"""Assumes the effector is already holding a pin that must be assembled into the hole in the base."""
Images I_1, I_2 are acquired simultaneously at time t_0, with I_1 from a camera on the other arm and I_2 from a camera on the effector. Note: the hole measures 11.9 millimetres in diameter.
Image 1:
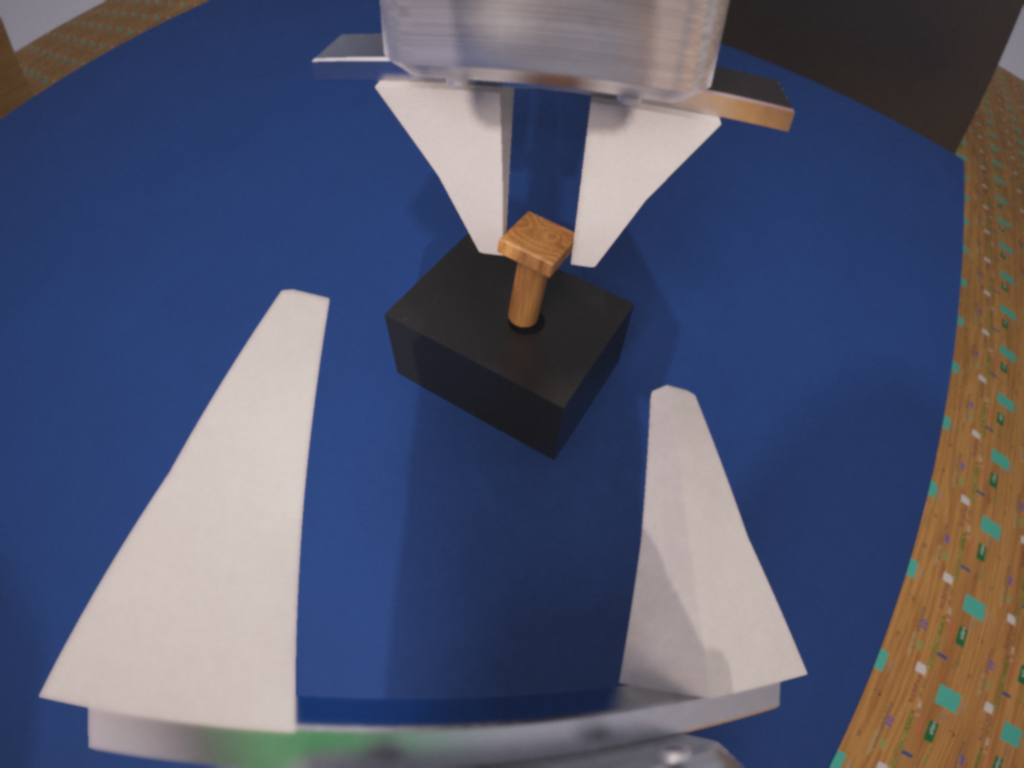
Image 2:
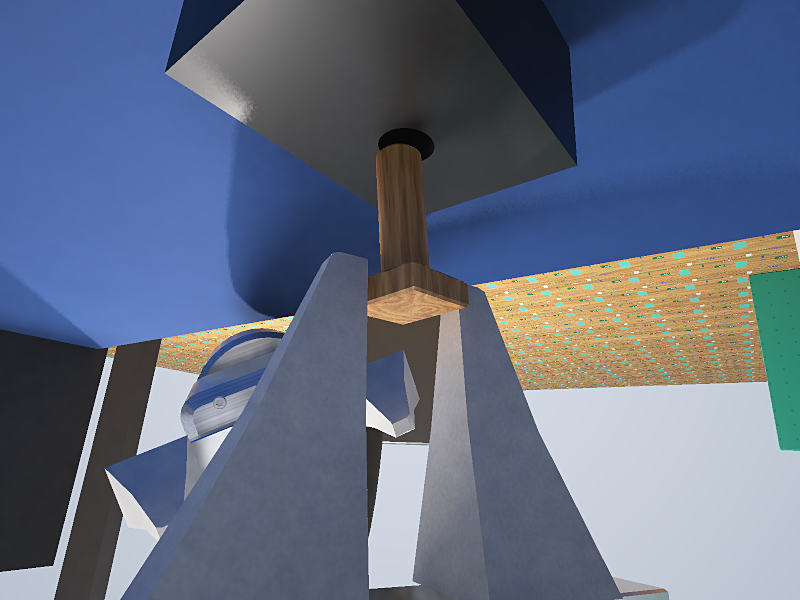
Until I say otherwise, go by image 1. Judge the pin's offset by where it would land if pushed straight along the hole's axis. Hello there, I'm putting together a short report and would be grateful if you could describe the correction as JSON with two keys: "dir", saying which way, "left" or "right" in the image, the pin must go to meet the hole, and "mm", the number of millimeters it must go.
{"dir": "right", "mm": 1.4}
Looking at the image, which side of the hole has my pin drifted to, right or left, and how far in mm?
Left, 1.4 mm
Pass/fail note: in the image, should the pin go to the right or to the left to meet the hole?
To the right
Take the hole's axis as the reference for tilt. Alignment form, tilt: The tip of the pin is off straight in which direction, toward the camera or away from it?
The tip is off straight by 2° toward the camera.
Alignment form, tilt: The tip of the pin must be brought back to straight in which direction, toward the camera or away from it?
The tip must be brought back 2° away from the camera.
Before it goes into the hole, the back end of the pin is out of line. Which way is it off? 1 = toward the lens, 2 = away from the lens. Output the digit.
2
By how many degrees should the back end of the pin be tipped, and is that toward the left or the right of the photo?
6°, toward the left.
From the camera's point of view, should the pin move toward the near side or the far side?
Toward the far side.
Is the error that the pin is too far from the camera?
No
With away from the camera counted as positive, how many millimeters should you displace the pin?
0.6 mm
